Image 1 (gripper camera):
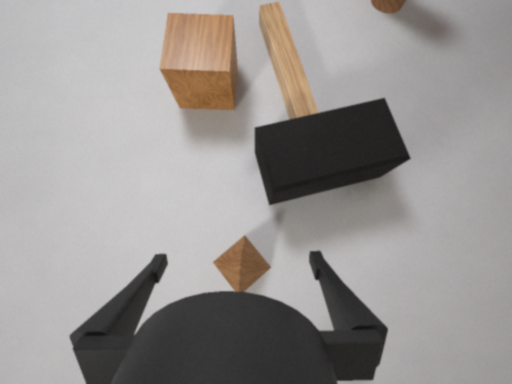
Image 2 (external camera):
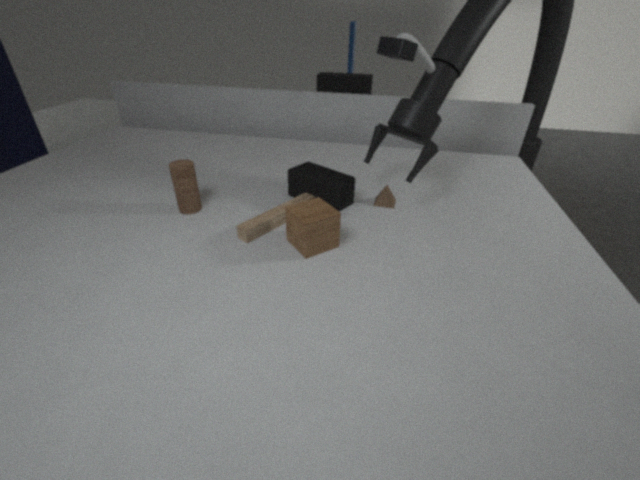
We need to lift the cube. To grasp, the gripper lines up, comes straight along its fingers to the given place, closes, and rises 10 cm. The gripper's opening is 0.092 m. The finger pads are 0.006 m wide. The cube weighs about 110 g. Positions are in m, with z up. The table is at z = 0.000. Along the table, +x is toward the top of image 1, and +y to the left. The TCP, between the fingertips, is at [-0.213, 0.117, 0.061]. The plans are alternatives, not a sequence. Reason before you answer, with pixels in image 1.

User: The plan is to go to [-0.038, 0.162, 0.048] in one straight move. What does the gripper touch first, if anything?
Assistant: Path of the gripper's tip: [238, 257] to [190, 48]
Height above the table: 0.061 m to 0.048 m
After 0.055 m, a finger hits the mallet at [286, 184].
Answer: The mallet

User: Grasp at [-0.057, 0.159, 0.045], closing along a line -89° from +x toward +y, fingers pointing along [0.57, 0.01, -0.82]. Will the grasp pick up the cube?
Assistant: Open fingertips: [141, 70] and [248, 69]
Their height above the table: 0.045 m
Way in: clear.
The fingers overlap it by 0.016 m from their tips.
Width at the pads: 0.056 m
Once gripped, the pads press on it head-on.
Weight: about 110 g
Center of mass: [204, 65]
The pads can hold that.
Answer: Yes.

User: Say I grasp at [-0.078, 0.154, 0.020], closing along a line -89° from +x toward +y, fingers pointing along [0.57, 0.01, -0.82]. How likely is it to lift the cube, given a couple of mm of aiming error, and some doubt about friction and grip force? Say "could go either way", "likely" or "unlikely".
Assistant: Open fingertips: [155, 108] and [253, 107]
Their height above the table: 0.020 m
Way in: clear.
Between the pads: nothing. They close 0.009 m to the side of it.
Answer: unlikely
